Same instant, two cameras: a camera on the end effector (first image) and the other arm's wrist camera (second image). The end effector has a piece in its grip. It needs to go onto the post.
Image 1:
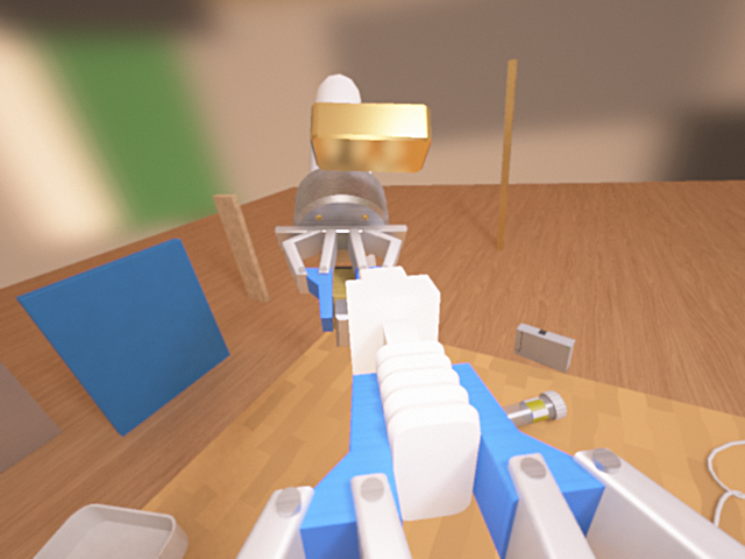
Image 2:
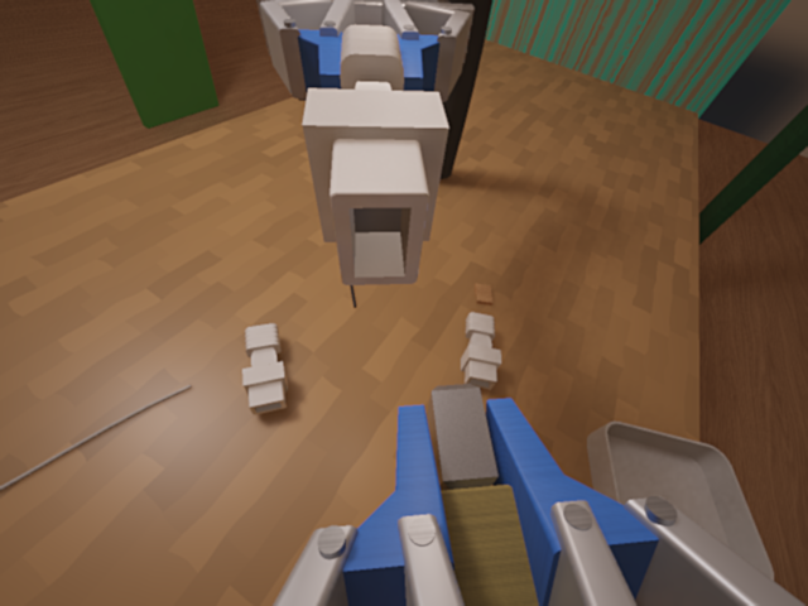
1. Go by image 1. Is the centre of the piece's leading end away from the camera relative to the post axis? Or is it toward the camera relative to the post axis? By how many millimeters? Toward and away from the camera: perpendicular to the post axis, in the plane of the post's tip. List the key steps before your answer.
Image 1: leading end at (381, 297), post at (346, 332)
Image 2: leading end at (380, 246), post at (449, 396)
Let g be the gap along the axis, d the offset away from image 1's camera, and s the offset to the right in image 1
s ≈ 22.6 mm
In image 1 it looks -16.6 mm out along the axis: 0.54 g + 0.84 d - 0.09 s = -16.6
In image 2 it looks 37.8 mm out along the axis: 0.95 g - 0.3 d + 0.09 s = 37.8
Solving: g = 26.7 mm, d = -34.5 mm
So: toward, 34.5 mm
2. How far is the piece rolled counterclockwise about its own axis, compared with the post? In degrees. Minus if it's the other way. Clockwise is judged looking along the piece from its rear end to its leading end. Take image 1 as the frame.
3
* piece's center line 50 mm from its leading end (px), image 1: (399, 357)
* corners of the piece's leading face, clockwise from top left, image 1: (358, 269), (402, 266), (402, 322), (362, 325)
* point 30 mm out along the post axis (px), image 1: (347, 363)
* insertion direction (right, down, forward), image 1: [-0.11, -0.39, 0.92]
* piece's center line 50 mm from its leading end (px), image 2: (374, 136)
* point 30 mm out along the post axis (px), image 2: (435, 312)
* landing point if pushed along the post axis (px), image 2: (385, 341)
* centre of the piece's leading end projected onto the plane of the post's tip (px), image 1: (375, 277)
